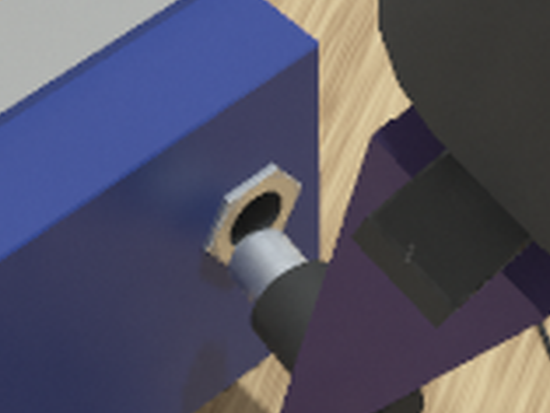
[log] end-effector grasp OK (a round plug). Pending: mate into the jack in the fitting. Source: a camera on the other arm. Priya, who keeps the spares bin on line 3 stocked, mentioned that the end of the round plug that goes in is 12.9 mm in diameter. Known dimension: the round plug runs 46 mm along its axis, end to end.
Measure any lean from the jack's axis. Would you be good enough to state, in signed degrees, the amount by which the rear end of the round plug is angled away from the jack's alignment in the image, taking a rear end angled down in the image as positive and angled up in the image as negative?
+6.6°
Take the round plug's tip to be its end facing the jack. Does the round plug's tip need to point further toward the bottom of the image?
Yes
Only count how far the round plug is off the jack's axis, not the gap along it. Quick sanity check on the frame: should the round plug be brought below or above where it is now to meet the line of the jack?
Above
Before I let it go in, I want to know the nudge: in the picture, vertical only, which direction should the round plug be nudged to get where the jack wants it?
Up
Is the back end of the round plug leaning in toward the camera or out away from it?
toward
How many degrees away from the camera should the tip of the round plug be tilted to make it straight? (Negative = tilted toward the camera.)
-4.4°
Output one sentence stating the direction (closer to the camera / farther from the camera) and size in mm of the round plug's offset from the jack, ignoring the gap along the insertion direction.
The round plug is 2.6 mm closer to the camera.
